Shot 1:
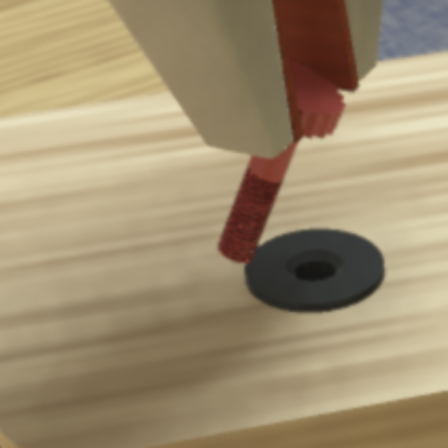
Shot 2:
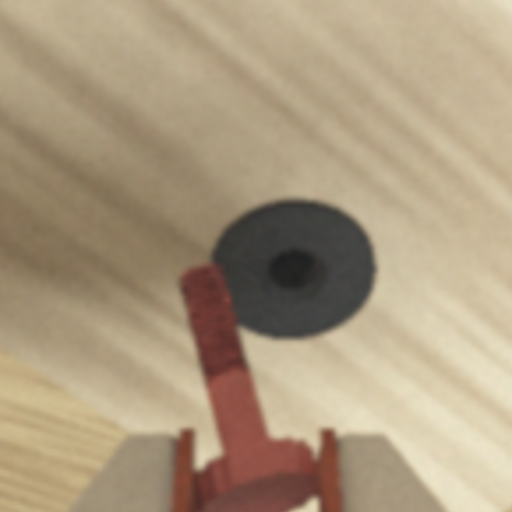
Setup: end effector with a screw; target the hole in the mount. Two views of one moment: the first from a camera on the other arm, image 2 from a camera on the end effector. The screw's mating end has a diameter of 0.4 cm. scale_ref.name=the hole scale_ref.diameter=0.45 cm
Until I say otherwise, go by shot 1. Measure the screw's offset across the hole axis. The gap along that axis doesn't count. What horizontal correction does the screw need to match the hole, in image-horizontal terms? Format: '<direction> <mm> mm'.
right 8 mm
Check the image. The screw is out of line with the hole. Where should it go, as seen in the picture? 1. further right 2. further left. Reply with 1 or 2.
1
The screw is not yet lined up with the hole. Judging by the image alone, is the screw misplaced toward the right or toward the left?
Toward the left
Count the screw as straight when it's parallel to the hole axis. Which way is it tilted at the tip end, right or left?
left
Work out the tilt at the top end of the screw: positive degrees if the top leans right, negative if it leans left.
+24.2°
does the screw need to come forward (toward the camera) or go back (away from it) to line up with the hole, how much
back, 4 mm
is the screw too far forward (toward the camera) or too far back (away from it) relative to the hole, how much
too far forward, 4 mm
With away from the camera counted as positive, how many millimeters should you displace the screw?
4 mm
